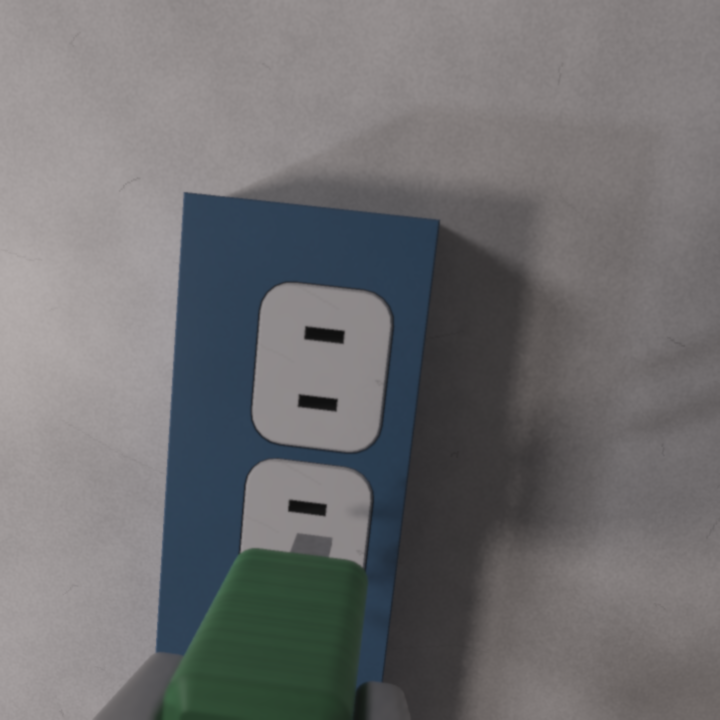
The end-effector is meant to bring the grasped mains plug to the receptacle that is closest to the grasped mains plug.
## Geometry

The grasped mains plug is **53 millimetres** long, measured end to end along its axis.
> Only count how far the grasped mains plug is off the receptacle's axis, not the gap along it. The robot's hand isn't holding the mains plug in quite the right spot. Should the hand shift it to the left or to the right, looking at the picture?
It should shift it to the left.
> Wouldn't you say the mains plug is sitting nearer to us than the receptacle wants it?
No
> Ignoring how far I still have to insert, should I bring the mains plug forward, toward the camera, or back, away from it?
I should bring it forward.
